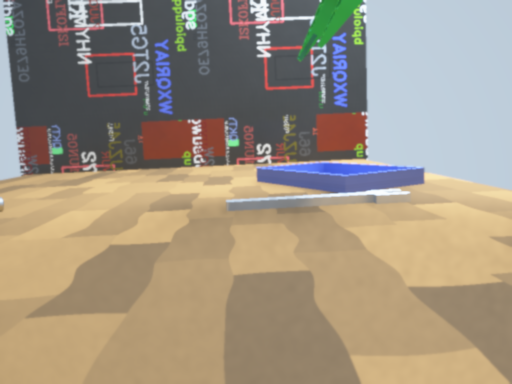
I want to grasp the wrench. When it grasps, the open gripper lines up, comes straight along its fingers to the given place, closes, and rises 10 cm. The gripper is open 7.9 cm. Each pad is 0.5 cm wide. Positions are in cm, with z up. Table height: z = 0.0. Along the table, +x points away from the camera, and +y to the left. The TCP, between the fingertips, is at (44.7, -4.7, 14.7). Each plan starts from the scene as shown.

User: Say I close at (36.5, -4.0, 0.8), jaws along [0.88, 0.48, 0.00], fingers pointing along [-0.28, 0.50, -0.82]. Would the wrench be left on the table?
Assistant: Yes.

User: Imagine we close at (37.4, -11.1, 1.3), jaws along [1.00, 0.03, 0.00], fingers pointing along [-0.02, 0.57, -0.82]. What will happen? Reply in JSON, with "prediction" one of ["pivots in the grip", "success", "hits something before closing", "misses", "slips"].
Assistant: {"prediction": "misses"}

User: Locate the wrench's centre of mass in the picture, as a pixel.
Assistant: (325, 199)

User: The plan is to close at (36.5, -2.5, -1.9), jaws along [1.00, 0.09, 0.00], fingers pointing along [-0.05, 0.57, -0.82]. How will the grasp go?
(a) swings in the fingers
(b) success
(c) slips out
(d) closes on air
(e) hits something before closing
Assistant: e

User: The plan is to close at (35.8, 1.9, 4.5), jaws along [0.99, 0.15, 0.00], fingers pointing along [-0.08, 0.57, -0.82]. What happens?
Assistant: The fingers miss it, and close on air.

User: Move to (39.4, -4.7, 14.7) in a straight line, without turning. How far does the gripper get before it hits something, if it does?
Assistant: All the way

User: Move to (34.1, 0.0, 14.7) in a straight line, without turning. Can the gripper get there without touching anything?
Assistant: Yes
